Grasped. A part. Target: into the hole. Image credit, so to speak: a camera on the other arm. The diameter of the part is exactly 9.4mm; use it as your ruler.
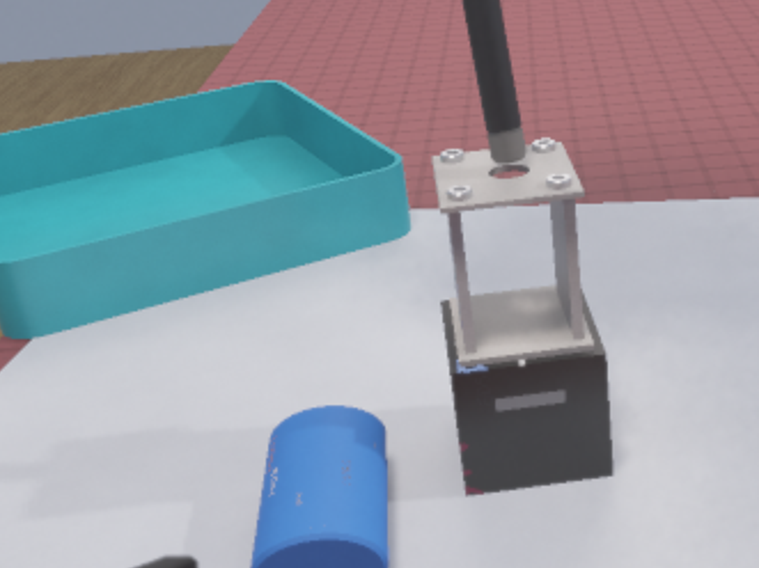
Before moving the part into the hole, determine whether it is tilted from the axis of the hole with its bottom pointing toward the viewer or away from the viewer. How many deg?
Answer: 5° toward
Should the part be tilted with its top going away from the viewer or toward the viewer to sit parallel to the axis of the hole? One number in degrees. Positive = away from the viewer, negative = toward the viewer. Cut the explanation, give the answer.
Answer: -5
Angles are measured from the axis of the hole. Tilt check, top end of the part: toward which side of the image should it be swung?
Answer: Right
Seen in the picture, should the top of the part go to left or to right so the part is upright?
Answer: right
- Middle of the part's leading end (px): (509, 159)
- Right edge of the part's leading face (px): (523, 157)
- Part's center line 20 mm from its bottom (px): (496, 83)
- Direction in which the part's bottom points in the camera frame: [0.16, 0.90, 0.40]
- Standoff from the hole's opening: 3 mm
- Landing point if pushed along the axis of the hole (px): (510, 170)
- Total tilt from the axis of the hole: 7°
